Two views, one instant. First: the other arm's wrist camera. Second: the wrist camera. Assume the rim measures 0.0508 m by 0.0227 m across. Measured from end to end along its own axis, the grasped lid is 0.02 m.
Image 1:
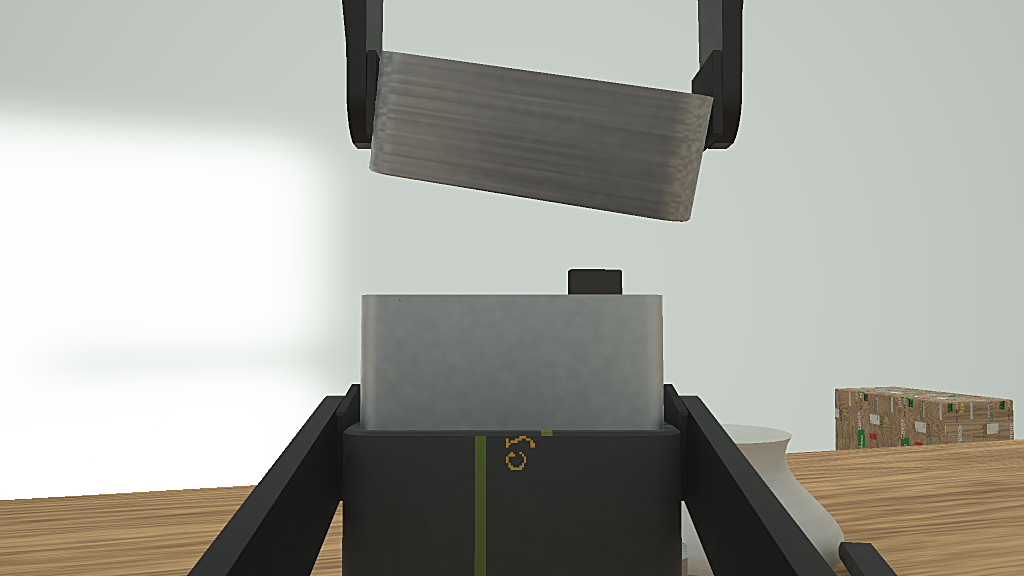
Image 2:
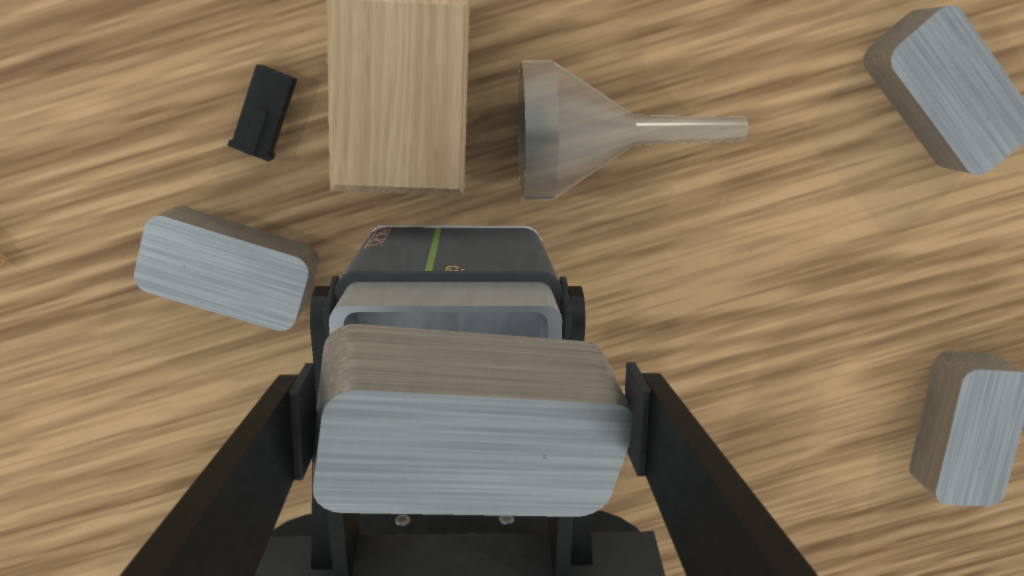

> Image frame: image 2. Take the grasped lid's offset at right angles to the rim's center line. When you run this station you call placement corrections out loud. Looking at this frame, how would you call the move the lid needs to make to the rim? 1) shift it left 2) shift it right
1

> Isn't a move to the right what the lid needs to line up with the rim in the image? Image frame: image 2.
No

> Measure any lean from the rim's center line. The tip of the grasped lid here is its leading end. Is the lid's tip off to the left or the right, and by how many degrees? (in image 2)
The left, 9°

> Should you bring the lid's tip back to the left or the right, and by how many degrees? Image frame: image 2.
The right, 9°

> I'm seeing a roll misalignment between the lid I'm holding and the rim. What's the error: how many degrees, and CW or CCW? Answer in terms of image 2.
9° CW

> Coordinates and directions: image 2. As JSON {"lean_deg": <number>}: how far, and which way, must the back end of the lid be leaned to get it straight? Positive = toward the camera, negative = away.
{"lean_deg": 16}

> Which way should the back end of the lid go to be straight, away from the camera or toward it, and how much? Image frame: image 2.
Toward the camera, 16 degrees.

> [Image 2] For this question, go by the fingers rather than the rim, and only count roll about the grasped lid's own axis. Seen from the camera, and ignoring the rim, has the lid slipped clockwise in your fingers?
Yes
